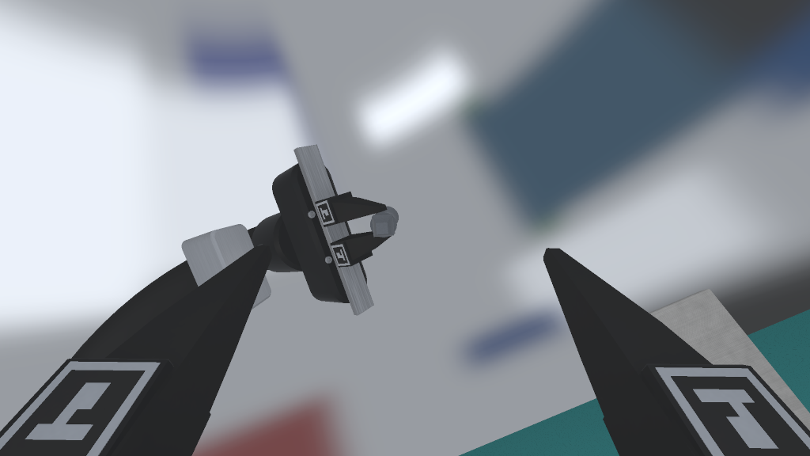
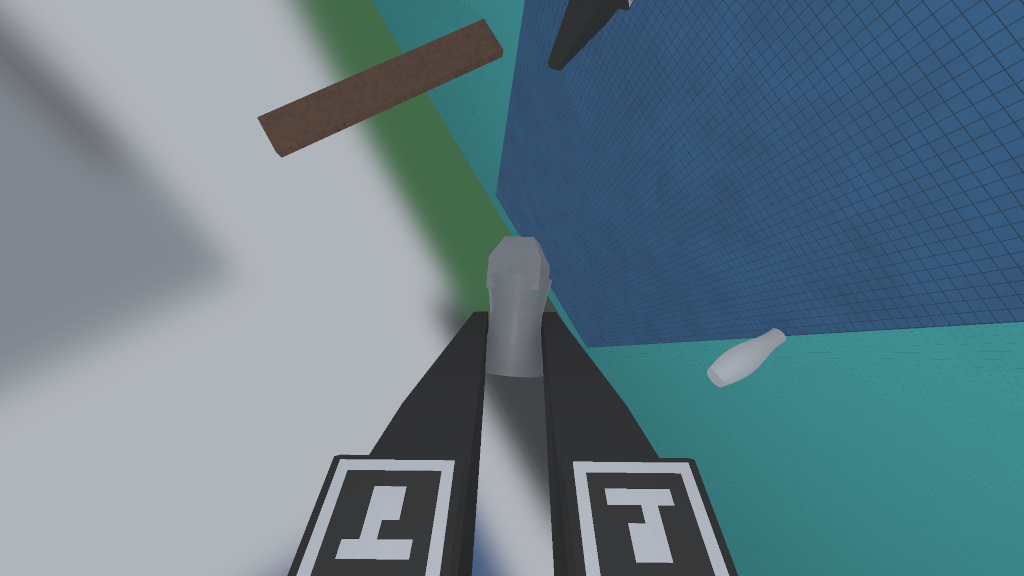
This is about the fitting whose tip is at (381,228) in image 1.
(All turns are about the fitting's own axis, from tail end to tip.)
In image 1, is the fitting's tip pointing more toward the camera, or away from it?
Toward
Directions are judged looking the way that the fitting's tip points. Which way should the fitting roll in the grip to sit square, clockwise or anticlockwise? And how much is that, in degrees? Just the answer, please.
Clockwise, 14°
